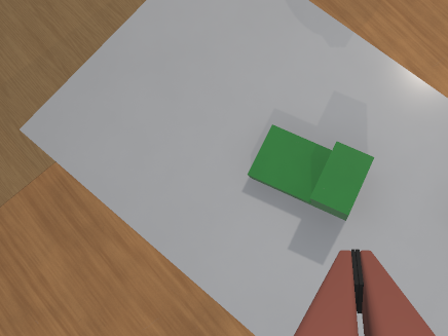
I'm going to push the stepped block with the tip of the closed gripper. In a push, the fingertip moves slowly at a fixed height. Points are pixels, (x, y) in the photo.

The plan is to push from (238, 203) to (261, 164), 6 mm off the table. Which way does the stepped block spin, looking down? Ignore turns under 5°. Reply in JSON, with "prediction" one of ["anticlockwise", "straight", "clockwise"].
{"prediction": "clockwise"}
